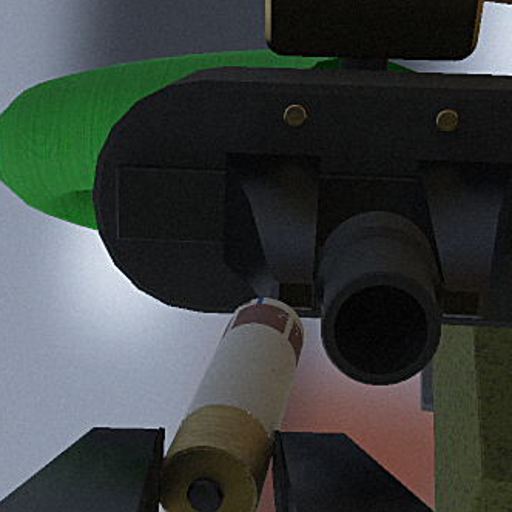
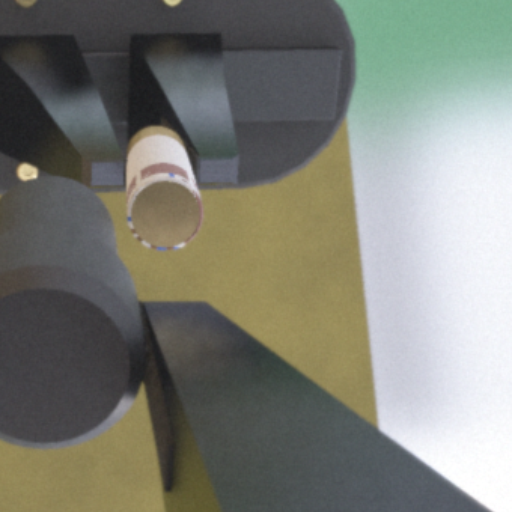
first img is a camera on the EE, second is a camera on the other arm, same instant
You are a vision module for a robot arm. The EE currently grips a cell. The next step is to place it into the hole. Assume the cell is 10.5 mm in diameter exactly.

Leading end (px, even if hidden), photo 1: (266, 333)
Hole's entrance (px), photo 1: (380, 330)
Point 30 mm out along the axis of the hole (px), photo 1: (386, 406)
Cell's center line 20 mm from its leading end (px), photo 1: (243, 393)
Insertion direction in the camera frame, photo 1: [0.11, -0.35, 0.93]
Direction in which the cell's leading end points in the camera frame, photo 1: [0.17, -0.41, 0.90]
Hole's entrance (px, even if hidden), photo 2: (50, 237)
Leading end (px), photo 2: (165, 214)
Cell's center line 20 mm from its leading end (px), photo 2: (160, 183)
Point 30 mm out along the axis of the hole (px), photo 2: (53, 175)
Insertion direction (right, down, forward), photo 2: [-0.02, 0.37, -0.93]
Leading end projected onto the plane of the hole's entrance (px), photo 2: (170, 232)
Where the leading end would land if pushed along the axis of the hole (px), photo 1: (270, 317)
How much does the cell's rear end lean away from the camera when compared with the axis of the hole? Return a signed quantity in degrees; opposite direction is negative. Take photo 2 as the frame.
+4
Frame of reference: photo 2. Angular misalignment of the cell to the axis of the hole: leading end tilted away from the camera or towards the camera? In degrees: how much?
4° towards
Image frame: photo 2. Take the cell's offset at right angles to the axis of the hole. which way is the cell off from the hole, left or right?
right
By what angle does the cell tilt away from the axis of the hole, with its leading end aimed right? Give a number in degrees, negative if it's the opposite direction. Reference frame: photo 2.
-2
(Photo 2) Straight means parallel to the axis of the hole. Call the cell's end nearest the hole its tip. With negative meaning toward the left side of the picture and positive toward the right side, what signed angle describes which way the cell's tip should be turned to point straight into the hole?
+2°
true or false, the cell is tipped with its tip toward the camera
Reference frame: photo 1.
true
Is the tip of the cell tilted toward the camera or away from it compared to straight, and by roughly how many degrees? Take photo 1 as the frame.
Toward the camera, 4°
